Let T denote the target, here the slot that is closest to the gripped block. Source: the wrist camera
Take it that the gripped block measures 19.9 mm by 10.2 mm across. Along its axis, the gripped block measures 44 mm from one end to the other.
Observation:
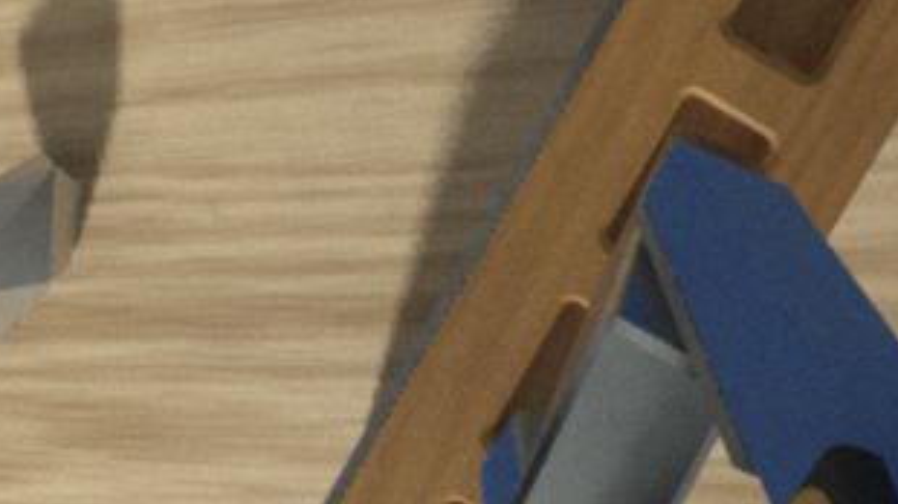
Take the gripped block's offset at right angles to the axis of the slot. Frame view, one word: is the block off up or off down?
up
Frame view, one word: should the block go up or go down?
down
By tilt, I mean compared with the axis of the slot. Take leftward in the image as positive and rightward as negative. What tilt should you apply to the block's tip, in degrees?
5°
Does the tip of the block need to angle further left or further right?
Further left
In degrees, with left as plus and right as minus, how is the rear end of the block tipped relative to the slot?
+5°
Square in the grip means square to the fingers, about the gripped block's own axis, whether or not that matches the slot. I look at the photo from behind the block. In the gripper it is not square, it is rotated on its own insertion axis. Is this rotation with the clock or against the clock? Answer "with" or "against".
against
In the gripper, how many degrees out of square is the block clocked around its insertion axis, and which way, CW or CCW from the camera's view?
5° CCW
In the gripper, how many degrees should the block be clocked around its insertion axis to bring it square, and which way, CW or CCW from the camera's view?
5° CW
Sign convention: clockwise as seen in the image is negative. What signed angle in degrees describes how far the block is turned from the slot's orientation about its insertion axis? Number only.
5
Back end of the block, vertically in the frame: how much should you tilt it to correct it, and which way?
6°, up
